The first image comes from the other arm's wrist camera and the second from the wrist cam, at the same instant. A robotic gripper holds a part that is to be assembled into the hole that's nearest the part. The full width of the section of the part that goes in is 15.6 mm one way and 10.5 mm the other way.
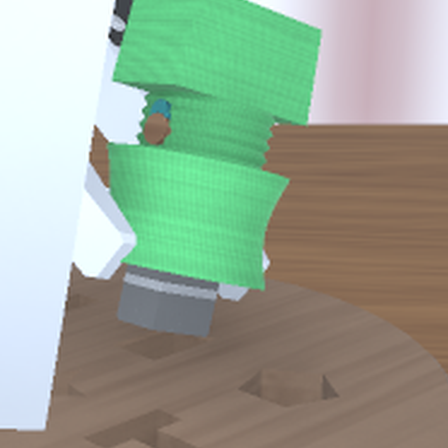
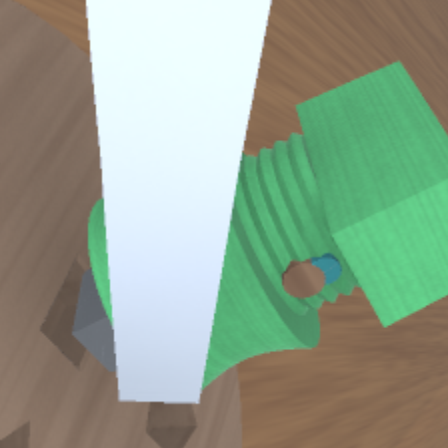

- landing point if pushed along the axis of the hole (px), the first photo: (161, 345)
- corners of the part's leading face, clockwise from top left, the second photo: (82, 275), (115, 312), (108, 371), (72, 333)
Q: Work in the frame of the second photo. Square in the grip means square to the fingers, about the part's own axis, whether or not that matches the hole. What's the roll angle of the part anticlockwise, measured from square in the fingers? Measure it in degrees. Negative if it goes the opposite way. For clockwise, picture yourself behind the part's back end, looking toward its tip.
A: -1
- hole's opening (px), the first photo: (164, 341)
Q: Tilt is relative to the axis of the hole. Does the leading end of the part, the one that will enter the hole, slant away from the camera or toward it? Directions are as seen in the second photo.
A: toward
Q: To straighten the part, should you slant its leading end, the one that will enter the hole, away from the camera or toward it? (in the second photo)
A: away
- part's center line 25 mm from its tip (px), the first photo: (188, 204)
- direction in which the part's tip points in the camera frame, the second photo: [-0.84, 0.40, 0.36]
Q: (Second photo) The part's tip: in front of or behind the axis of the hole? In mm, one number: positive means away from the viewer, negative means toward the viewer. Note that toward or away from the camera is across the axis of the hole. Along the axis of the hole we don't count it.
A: -0.5
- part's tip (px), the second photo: (95, 322)
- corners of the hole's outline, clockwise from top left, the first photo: (117, 344), (173, 326), (211, 339), (154, 358)
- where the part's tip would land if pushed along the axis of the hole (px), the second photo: (79, 324)
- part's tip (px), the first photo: (161, 328)
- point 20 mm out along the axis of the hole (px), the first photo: (164, 246)
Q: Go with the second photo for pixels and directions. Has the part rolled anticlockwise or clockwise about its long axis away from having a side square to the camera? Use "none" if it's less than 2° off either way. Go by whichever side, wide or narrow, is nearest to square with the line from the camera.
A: anticlockwise
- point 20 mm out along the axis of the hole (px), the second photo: (173, 297)
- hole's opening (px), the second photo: (79, 312)
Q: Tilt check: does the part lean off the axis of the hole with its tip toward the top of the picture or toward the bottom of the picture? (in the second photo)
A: down
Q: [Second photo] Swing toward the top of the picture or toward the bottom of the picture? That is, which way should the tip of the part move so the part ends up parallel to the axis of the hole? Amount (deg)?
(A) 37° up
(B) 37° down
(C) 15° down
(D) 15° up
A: D
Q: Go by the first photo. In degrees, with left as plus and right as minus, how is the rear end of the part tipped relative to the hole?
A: -12°
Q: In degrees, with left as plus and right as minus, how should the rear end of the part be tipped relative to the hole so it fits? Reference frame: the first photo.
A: +12°
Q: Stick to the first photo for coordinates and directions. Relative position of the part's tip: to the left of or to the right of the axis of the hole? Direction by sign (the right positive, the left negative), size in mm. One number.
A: -0.5
